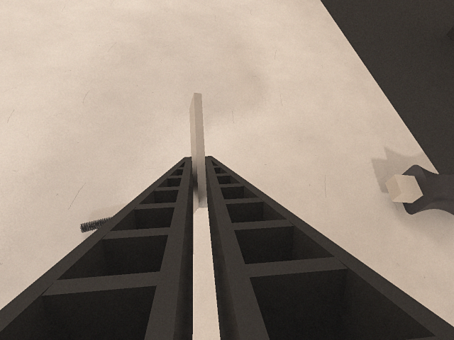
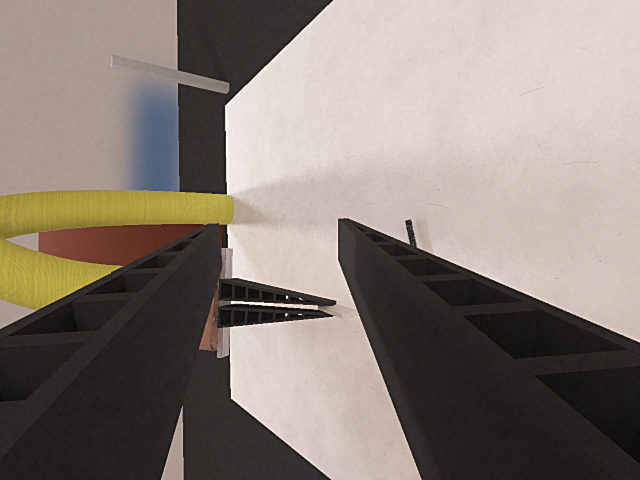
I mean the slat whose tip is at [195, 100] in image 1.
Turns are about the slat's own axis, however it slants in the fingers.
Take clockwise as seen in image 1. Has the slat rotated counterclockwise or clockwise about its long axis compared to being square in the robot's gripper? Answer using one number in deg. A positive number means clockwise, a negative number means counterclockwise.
12
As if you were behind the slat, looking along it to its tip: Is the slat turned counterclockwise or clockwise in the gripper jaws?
Clockwise
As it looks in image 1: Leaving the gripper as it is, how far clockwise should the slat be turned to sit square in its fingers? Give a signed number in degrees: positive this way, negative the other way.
-12
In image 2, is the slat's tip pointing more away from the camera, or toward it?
Toward
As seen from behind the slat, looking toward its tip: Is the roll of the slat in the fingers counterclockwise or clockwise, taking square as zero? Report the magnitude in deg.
Clockwise, 12°
